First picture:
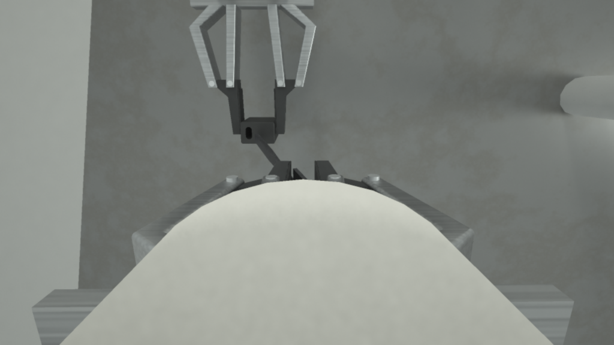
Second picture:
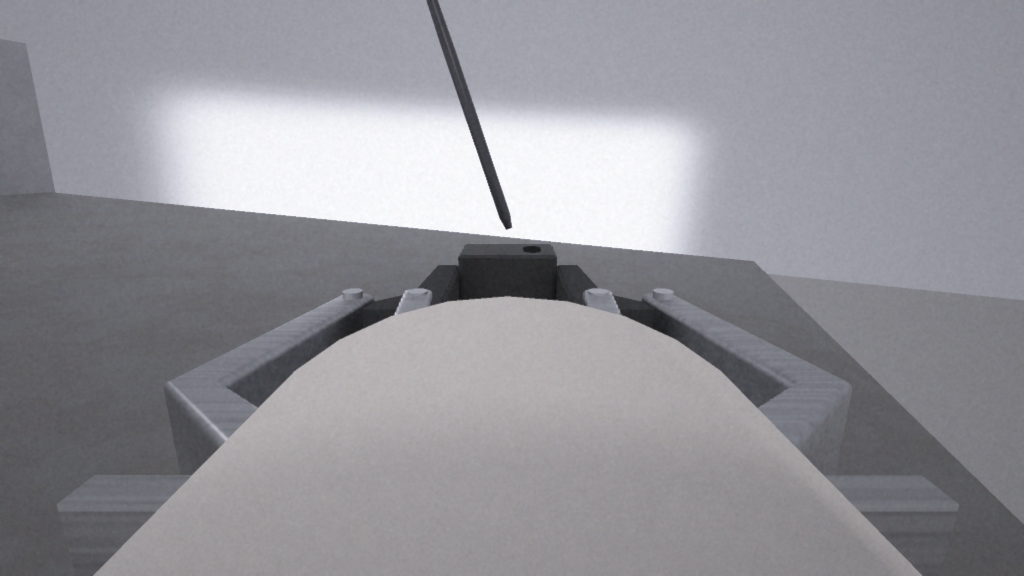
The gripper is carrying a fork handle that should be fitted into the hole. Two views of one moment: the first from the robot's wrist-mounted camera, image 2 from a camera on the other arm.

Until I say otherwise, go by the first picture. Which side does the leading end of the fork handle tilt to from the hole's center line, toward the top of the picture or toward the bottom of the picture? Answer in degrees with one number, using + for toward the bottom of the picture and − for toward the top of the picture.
-4

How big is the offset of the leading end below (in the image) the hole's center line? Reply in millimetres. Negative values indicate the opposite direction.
3

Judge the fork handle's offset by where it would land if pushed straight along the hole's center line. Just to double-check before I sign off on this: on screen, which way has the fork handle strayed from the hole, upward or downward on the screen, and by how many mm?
Downward, 3 mm

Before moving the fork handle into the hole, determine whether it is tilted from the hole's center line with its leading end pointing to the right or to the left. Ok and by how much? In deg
Left, 19 degrees

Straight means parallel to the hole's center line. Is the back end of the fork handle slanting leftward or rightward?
It slants rightward.
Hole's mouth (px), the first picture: (248, 133)
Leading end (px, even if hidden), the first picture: (256, 137)
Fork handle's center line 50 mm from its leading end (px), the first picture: (269, 153)
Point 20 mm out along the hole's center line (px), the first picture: (244, 137)
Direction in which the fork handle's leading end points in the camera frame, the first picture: [-0.33, -0.33, 0.89]
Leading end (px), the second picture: (509, 228)
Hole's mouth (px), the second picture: (532, 249)
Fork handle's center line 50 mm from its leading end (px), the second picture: (454, 65)
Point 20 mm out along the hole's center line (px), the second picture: (532, 183)
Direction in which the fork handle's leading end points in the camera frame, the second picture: [0.32, 0.93, 0.19]
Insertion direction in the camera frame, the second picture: [0.00, 0.96, 0.27]
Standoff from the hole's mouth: 6 mm
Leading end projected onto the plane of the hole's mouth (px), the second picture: (509, 247)
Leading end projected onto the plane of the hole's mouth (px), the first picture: (257, 136)

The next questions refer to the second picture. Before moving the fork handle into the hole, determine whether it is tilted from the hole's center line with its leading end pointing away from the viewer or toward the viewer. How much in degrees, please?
Toward, 3 degrees

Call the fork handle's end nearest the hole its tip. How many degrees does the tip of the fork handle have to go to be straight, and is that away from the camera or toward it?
3°, away from the camera
